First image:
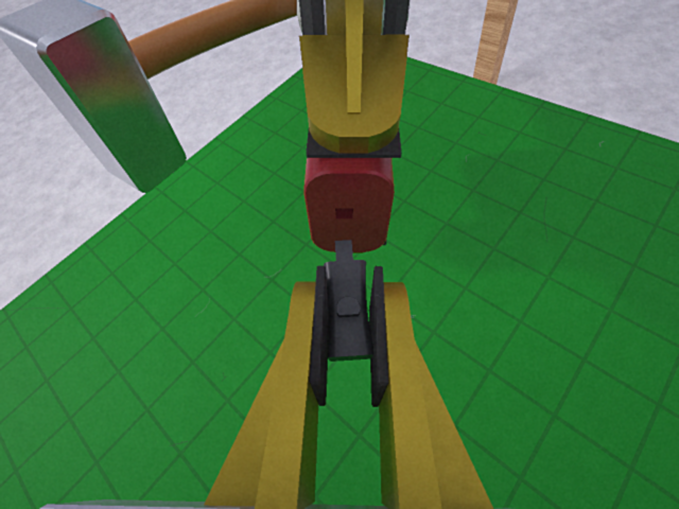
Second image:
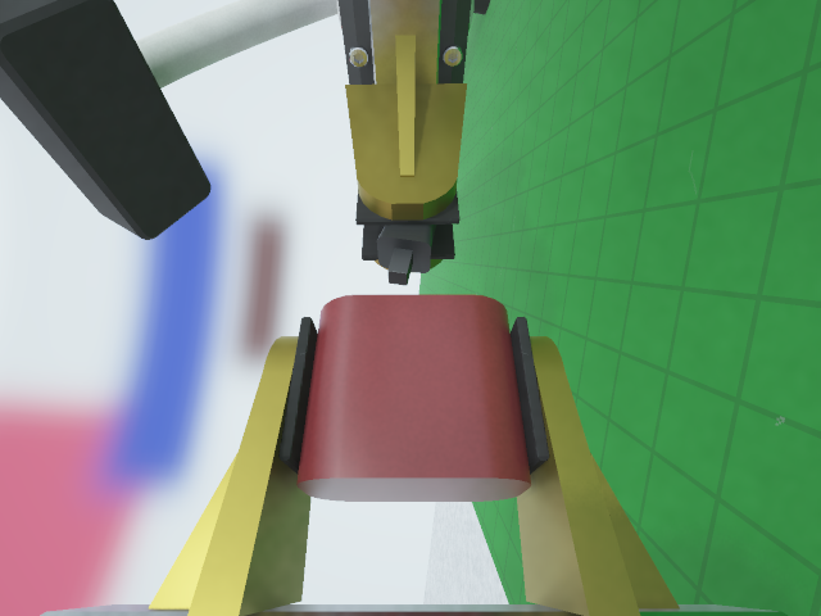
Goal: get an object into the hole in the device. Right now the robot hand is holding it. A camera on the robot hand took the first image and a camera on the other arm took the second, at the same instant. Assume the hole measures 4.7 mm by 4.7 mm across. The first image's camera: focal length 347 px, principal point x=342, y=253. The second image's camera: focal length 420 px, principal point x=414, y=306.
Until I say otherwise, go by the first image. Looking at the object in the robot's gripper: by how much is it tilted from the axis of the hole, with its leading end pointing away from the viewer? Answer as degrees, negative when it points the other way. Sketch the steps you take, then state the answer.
If it were straight, the object would be seen about 56° from end-on
It's seen about 67° from end-on
Its tail end leans 67 - 56 = 11° away from the viewer, so its leading end points toward the viewer
So: -11
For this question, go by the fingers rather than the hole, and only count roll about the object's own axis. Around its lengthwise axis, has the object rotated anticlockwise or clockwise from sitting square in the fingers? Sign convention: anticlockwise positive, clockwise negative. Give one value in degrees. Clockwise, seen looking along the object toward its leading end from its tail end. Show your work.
Across its leading end, its midline runs from x=335, y=243 to x=351, y=243
Square in the fingers, that would run from x=335, y=244 to x=351, y=242
So it's rolled about 0°
So: 0
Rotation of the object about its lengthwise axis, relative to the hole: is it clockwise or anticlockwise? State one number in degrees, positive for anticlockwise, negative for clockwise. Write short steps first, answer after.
Across its leading end, its midline runs from x=335, y=243 to x=351, y=243
Matched to the hole, that would run from x=335, y=243 to x=351, y=243
So it's rolled about 0°
So: 0
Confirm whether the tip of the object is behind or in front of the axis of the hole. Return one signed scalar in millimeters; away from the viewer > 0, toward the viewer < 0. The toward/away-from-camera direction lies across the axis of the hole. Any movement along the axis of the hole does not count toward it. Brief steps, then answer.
The first image: leading end at x=343, y=243, hole at x=344, y=213
The second image: leading end at x=397, y=278, hole at x=402, y=321
Let g be the gap along the axis, d the offset away from the first image's camera, and s the offset to the right in the first image
s ≈ -0.1 mm
In the first image it looks 7.4 mm out along the axis: 0.78 g + 0.62 d = 7.4
In the second image it looks -1.3 mm across the axis (right is positive): 1.0 d + 0.05 s = -1.3
Solving: g = 10.5 mm, d = -1.3 mm
So: -1.3
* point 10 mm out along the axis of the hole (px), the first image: x=343, y=244
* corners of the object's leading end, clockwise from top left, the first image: x=334, y=240, x=351, y=239, x=351, y=246, x=335, y=247
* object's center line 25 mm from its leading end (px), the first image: x=350, y=345
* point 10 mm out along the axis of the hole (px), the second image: x=403, y=280
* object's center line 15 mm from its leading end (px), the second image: x=410, y=230
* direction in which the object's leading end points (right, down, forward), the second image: [-0.18, 0.79, -0.59]
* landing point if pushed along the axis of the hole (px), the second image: x=396, y=321
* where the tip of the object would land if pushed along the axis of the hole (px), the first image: x=343, y=210
